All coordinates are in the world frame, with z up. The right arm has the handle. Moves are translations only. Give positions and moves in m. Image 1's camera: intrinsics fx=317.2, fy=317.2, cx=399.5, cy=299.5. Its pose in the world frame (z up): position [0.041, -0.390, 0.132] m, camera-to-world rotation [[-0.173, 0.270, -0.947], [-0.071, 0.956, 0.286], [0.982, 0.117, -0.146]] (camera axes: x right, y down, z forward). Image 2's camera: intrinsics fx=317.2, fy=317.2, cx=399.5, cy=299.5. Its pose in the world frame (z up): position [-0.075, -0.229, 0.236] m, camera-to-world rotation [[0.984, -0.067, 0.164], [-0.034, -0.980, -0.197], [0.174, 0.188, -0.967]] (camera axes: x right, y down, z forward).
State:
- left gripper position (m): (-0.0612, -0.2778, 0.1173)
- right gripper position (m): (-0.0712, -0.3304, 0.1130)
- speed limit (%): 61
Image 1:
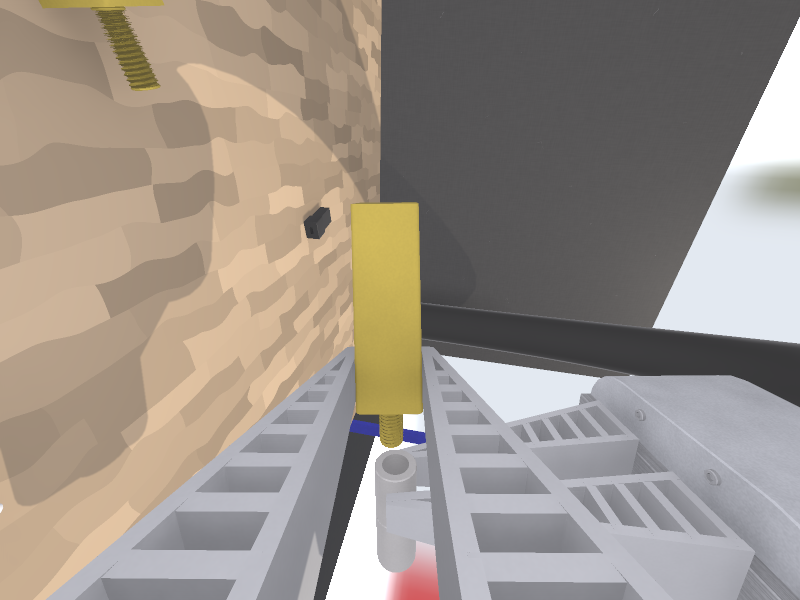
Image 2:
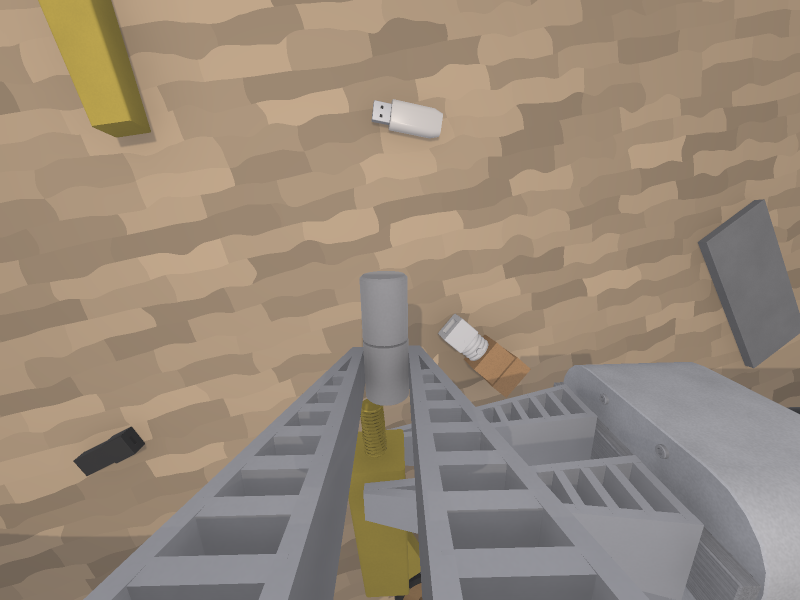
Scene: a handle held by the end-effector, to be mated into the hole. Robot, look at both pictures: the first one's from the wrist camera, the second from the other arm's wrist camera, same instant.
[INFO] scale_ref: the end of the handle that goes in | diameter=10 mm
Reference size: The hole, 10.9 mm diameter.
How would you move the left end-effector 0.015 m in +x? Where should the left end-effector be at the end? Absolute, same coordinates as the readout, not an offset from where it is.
(-0.0462, -0.2778, 0.1173)
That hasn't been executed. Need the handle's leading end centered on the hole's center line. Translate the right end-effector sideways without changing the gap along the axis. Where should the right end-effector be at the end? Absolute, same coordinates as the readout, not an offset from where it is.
(-0.0647, -0.3306, 0.1159)
